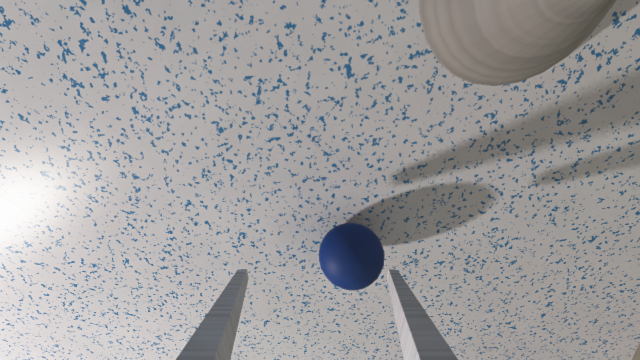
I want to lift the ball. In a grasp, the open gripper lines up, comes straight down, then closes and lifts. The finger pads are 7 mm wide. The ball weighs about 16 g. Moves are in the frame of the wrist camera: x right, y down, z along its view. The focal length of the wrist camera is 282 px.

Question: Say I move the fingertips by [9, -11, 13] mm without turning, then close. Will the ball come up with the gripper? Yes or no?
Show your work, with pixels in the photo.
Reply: Open fingertips: [271, 245] and [399, 245]
Their height above the table: 23 mm
Way in: clear.
The fingers overlap it by 12 mm from their tips.
They meet a corner or a slope.
That's too steep for friction to hold.
Answer: No

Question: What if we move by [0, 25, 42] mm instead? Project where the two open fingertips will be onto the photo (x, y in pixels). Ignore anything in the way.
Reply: [264, 291] and [371, 291]

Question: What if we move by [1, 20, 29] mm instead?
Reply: [261, 291] and [376, 291]

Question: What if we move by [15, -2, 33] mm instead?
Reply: [286, 251] and [399, 251]

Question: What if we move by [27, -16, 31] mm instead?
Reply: [305, 229] and [419, 229]
